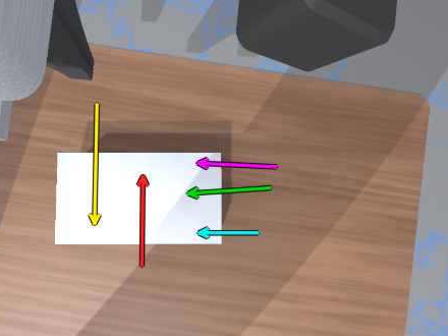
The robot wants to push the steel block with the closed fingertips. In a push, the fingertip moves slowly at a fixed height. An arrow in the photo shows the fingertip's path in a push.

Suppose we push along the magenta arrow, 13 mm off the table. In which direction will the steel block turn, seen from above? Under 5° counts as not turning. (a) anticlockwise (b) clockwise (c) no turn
a
